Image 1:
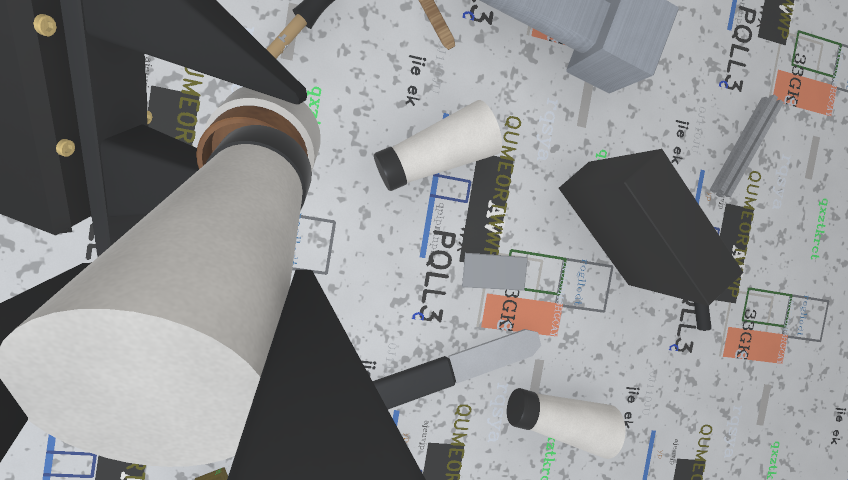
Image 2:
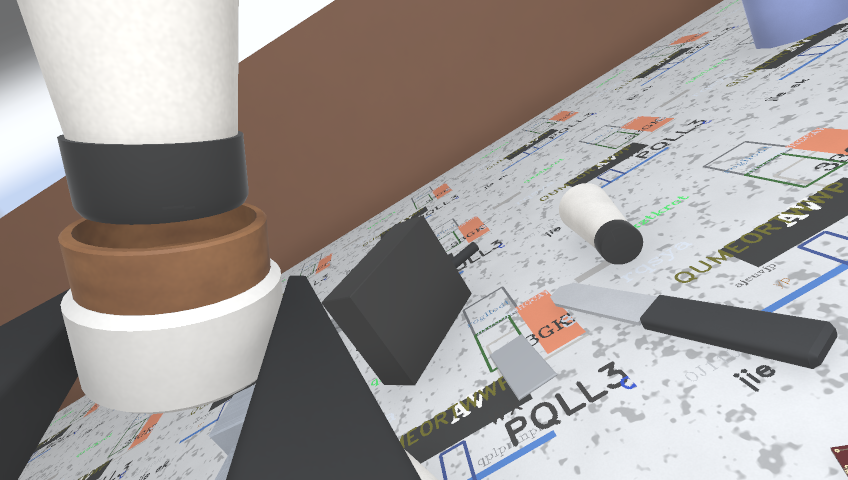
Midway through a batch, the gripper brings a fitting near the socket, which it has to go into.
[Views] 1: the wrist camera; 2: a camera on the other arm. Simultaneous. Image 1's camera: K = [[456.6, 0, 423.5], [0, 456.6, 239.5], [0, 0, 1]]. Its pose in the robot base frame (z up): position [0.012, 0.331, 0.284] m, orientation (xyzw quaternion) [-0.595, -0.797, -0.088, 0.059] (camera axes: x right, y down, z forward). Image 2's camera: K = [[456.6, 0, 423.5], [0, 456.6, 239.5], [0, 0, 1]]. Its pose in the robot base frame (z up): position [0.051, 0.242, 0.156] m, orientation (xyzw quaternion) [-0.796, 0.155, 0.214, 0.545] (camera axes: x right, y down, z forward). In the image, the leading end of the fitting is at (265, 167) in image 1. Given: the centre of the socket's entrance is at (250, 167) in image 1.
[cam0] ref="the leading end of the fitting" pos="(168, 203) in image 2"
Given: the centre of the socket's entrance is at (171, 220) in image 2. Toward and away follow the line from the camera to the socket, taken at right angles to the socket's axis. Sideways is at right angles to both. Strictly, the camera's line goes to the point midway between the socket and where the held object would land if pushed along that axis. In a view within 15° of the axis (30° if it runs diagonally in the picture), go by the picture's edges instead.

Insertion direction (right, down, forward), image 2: [-0.03, 0.94, 0.33]
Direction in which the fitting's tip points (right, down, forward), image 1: [-0.04, -0.58, 0.81]
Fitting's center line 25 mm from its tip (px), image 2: (141, 28)
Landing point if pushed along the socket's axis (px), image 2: (170, 212)
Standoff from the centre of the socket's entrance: 1.6 mm
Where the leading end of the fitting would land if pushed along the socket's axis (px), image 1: (267, 164)
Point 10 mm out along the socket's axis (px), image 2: (160, 153)

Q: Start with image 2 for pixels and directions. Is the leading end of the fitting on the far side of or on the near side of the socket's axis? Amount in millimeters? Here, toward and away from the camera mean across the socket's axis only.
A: Far side, 4.6 mm

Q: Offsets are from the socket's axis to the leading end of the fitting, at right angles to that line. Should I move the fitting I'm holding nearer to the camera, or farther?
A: I should move it nearer.
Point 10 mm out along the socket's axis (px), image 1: (239, 185)
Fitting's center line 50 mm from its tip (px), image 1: (195, 299)

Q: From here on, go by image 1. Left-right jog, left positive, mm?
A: 3.3 mm

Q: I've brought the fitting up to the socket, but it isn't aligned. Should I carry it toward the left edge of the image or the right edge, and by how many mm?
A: The left edge, 3.3 mm
